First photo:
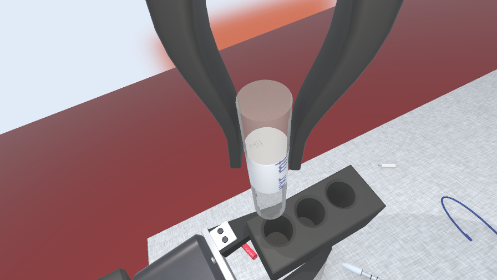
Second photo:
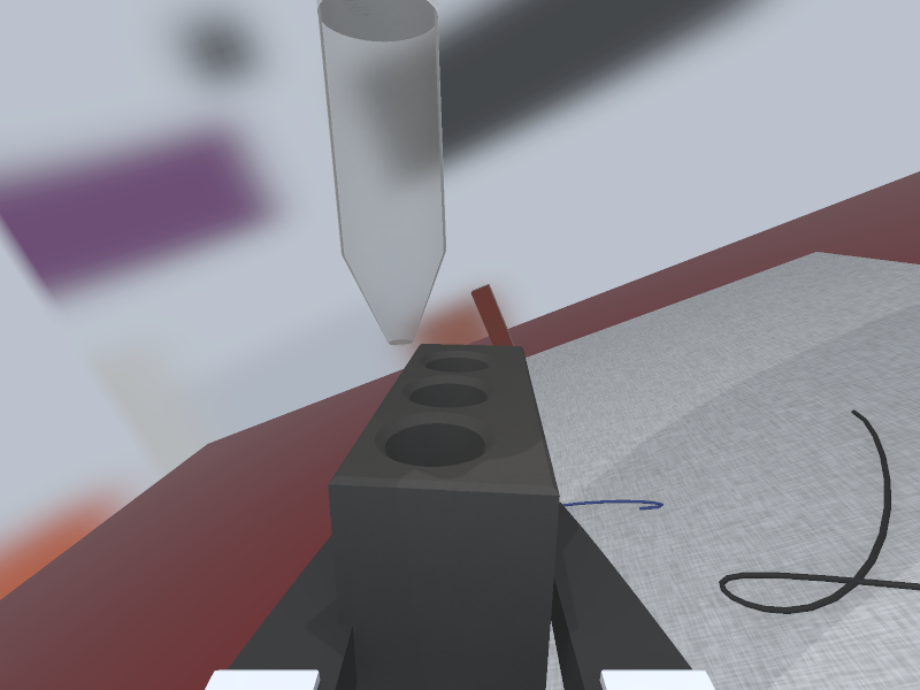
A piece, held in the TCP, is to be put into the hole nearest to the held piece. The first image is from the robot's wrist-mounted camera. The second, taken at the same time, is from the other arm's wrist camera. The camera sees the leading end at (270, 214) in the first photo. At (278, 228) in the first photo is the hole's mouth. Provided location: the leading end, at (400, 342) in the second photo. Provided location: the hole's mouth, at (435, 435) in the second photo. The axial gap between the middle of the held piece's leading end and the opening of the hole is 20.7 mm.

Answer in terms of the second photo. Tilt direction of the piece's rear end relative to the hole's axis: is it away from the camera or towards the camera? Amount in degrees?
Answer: 0°

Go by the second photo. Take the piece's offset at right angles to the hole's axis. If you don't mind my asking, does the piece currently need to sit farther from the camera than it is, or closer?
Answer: farther

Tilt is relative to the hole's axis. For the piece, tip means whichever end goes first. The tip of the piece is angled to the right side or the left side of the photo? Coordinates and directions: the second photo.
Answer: It is angled to the right side.

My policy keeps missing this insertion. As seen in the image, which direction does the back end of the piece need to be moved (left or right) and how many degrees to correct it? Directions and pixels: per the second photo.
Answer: Right, 2 degrees

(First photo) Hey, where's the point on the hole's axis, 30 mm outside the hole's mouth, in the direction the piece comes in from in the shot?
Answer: (280, 215)

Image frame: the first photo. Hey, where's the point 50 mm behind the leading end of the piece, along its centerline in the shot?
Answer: (268, 178)

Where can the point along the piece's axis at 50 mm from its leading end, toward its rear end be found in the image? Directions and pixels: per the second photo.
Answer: (380, 40)

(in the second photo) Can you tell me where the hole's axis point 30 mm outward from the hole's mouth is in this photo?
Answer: (434, 291)

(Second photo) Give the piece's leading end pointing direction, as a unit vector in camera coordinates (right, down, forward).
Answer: [0.03, 0.97, 0.26]

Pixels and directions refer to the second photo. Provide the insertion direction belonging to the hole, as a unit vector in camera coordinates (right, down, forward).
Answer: [-0.01, 0.97, 0.25]

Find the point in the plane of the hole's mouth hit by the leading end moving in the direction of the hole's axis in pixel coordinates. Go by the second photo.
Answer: (403, 441)

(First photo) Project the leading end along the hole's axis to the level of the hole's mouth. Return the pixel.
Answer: (270, 223)
